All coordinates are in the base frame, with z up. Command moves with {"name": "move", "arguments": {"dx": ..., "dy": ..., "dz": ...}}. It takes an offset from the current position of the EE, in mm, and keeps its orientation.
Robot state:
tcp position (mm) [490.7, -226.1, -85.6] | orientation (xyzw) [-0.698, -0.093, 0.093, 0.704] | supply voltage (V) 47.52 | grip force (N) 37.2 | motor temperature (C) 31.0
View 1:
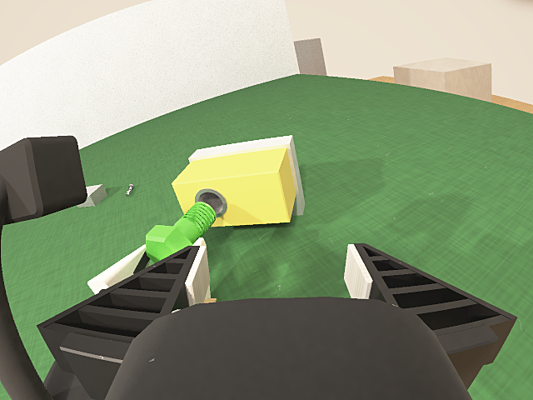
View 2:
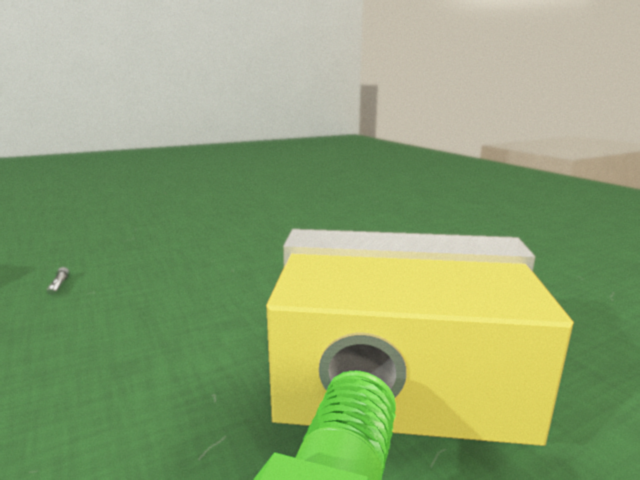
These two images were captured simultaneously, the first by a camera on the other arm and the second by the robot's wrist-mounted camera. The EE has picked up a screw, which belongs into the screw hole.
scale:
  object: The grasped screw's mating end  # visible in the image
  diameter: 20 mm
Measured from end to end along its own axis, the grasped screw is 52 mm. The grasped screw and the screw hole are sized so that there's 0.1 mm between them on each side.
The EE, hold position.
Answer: {"name": "move", "arguments": {"dx": 0.0, "dy": 0.0, "dz": 0.0}}
